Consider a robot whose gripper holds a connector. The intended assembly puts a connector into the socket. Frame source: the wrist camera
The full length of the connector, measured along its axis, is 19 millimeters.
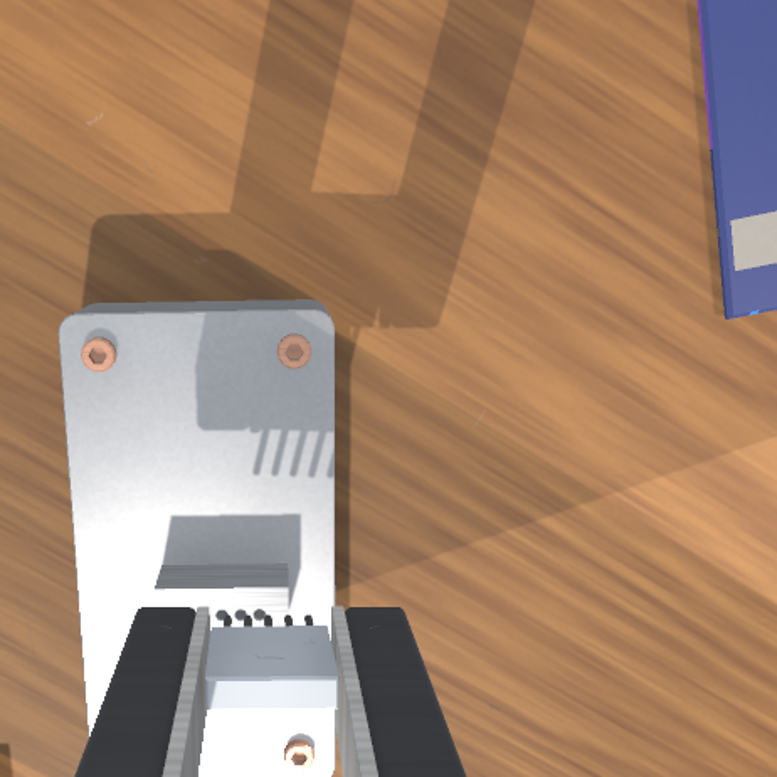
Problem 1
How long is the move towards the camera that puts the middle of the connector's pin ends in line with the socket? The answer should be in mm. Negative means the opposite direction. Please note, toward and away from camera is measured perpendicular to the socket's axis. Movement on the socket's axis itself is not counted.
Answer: -3.7

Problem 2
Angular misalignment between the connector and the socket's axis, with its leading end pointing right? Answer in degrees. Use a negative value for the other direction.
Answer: -1

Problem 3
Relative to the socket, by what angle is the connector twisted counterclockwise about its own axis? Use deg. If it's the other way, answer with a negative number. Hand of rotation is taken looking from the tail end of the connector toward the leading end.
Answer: -1

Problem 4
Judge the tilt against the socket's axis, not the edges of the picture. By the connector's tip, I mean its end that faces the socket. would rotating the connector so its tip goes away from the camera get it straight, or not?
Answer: no

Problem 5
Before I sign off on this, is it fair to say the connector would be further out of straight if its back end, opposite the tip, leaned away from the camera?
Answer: No

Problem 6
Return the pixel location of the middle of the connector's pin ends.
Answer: (268,618)

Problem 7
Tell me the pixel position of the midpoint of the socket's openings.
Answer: (221,615)

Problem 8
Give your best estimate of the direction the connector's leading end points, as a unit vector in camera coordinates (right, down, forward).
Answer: [-0.02, -0.10, 1.00]

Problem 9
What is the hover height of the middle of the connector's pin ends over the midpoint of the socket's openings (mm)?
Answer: 6.5

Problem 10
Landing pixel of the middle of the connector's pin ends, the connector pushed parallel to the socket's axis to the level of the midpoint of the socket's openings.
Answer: (268,593)

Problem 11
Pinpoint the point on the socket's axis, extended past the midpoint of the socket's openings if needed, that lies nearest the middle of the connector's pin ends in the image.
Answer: (218,641)

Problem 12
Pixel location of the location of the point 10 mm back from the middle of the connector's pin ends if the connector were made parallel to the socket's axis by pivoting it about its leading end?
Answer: (267,663)
